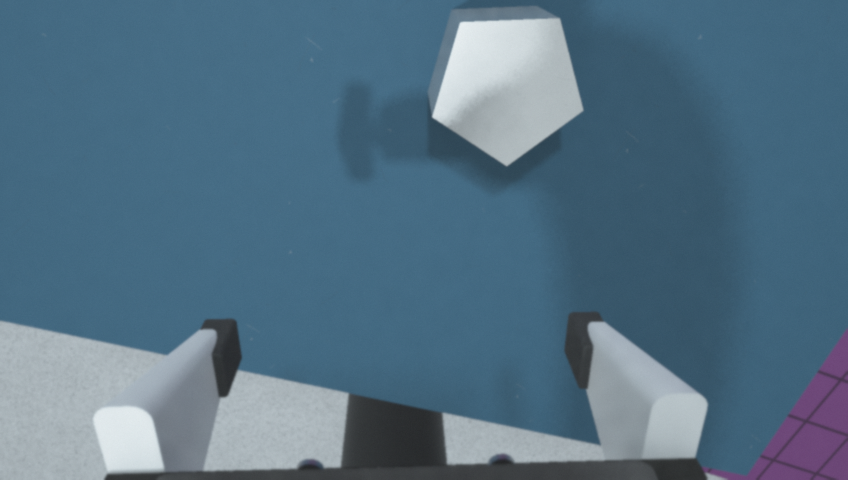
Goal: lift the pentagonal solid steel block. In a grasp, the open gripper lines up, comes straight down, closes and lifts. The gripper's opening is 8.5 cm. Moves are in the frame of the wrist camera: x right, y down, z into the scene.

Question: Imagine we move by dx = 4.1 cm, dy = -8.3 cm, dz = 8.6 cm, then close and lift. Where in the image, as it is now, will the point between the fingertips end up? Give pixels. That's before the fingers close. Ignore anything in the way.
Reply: [513, 93]

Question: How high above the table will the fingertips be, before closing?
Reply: 3.8 cm

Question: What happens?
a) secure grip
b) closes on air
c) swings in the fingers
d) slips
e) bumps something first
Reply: a
